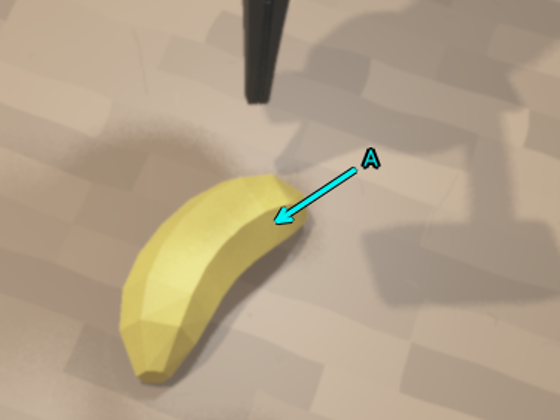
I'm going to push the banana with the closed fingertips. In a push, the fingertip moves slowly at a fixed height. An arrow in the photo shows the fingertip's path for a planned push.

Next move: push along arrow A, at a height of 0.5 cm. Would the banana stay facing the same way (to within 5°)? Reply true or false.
true
